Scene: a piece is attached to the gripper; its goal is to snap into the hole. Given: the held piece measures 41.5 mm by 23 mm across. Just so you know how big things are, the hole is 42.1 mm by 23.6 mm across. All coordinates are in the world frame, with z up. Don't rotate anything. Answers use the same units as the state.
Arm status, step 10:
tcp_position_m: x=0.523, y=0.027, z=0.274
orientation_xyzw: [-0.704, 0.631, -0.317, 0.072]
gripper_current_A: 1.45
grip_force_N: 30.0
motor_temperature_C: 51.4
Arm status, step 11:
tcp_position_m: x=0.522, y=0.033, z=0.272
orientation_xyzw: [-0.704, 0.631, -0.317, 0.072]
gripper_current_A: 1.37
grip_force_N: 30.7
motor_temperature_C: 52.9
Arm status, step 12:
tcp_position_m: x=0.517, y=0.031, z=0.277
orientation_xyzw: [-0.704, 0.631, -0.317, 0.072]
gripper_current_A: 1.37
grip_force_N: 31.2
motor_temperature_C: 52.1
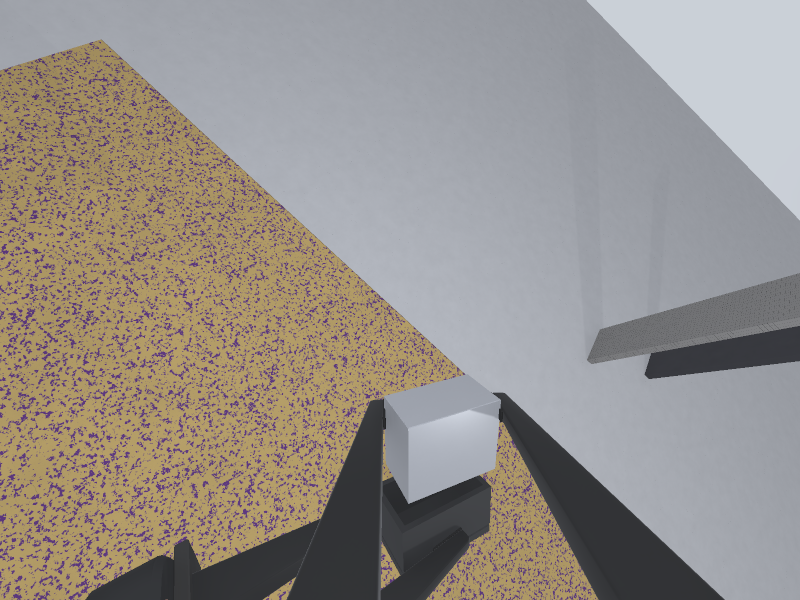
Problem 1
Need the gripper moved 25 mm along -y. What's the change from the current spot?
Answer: x=0.000, y=-0.025, z=0.000
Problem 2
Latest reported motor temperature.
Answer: 52.1 C
